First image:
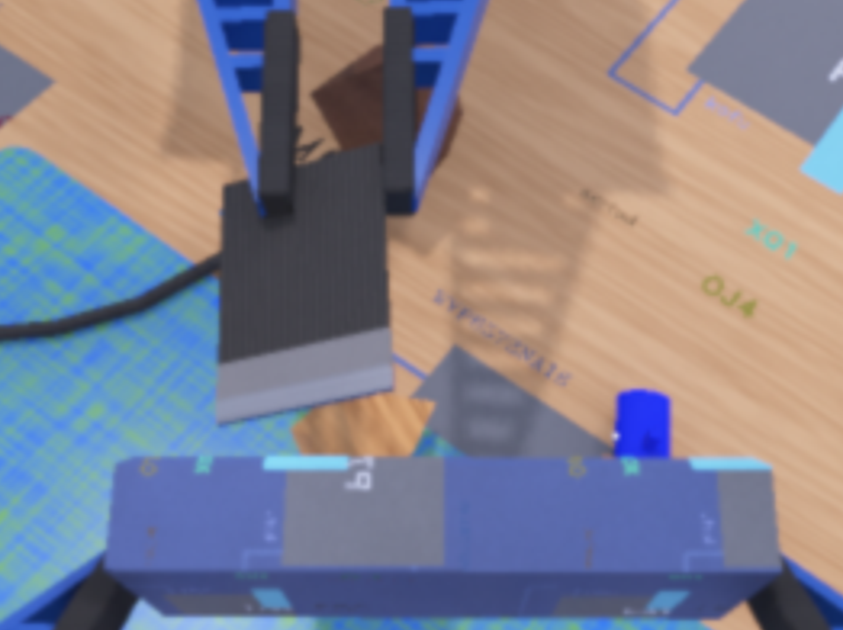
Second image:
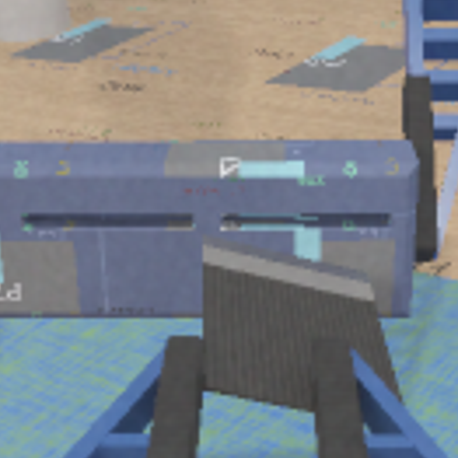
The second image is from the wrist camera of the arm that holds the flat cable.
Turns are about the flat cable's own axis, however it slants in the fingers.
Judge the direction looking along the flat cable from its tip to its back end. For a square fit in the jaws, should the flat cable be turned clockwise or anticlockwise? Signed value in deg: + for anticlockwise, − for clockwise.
-15
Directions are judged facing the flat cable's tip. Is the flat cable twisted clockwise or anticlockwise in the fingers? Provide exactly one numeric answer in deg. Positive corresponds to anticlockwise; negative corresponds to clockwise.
15
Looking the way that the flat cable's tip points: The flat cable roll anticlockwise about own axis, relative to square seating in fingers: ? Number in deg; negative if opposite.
-15
